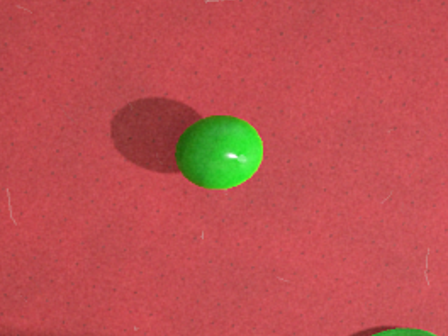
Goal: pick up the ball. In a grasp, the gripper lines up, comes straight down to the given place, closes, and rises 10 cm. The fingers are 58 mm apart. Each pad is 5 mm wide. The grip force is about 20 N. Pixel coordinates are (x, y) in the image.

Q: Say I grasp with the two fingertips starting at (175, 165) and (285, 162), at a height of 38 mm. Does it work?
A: No.
